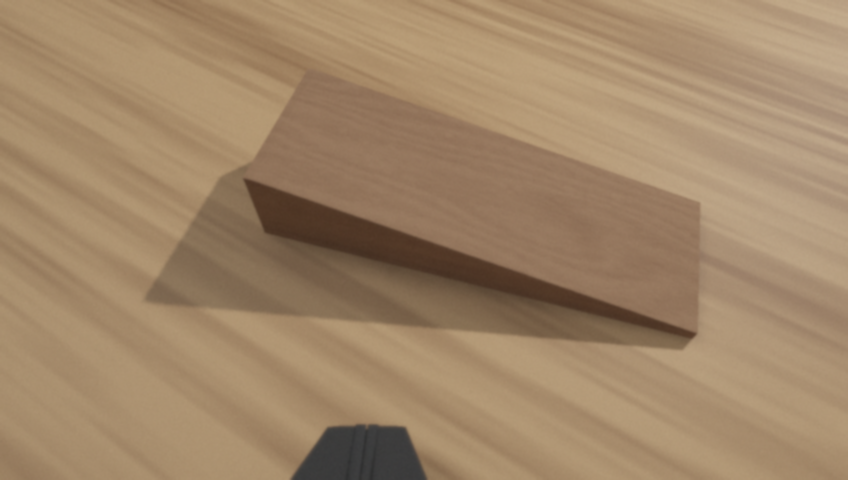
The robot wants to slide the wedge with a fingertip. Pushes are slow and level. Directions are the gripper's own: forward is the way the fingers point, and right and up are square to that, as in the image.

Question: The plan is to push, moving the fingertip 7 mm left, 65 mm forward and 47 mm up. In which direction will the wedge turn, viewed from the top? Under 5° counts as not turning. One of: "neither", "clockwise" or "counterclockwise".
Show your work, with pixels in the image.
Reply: The push goes from [367, 438] to [358, 129].
In the image, it goes mostly up.
The center of mass is at [434, 191].
The push's line passes left of the center of mass.
Pushing up, left of the center of mass, turns it clockwise.
Answer: clockwise

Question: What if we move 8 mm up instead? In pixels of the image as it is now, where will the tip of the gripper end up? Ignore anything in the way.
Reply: [366, 403]
